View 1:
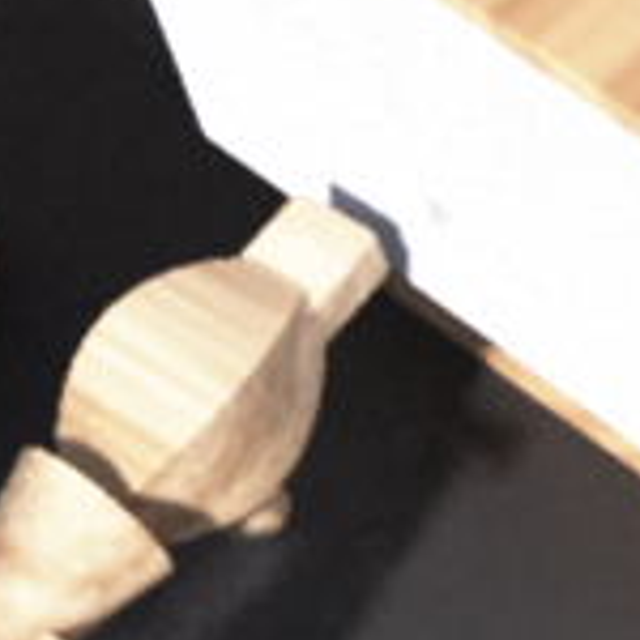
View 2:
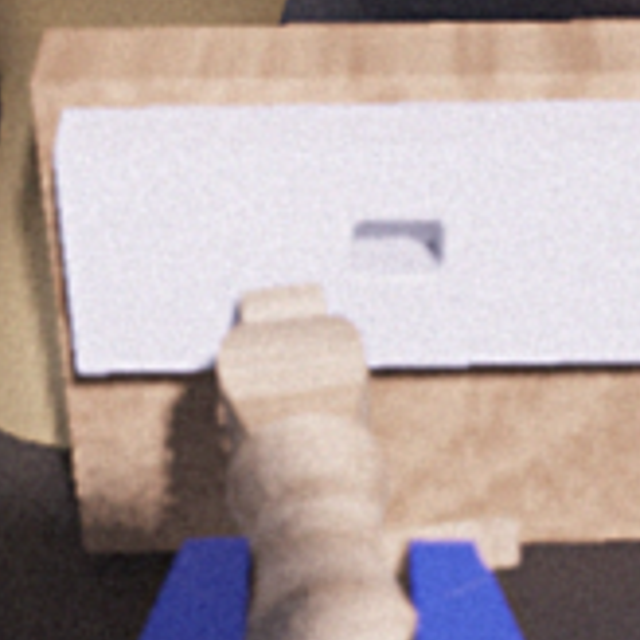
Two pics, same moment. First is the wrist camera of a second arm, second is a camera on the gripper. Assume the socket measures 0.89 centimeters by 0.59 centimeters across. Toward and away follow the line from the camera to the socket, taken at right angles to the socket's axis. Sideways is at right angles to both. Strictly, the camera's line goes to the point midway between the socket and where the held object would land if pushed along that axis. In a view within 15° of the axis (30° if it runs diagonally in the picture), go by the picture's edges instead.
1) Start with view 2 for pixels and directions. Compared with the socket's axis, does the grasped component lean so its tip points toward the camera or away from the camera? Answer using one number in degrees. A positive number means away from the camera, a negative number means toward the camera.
-0.5
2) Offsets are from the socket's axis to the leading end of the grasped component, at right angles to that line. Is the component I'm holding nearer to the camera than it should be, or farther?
It's farther than it should be.
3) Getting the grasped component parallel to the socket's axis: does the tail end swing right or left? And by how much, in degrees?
3.1° left
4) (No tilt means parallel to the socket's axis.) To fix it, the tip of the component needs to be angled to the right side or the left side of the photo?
It needs to be angled to the right side.
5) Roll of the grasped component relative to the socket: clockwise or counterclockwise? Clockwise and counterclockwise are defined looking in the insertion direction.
Counterclockwise
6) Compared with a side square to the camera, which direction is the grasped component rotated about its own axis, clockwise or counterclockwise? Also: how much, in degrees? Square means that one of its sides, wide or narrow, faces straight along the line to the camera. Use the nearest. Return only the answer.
1.2° clockwise
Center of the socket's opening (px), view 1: (473, 249)
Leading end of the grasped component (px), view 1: (344, 230)
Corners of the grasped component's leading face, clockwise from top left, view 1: (296, 187), (376, 233), (391, 273), (314, 228)
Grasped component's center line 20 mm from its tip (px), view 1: (179, 419)
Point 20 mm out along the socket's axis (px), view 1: (294, 436)
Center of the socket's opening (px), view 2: (398, 249)
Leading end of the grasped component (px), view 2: (283, 306)
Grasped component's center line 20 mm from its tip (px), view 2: (299, 421)
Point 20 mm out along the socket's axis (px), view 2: (414, 358)
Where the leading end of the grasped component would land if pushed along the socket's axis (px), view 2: (282, 290)
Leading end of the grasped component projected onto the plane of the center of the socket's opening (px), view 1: (371, 203)
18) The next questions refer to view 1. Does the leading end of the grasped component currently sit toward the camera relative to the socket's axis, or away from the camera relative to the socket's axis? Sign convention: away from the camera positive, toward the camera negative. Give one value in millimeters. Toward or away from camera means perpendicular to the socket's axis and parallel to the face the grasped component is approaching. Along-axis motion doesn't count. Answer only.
9
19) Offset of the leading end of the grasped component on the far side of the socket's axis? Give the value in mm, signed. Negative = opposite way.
9
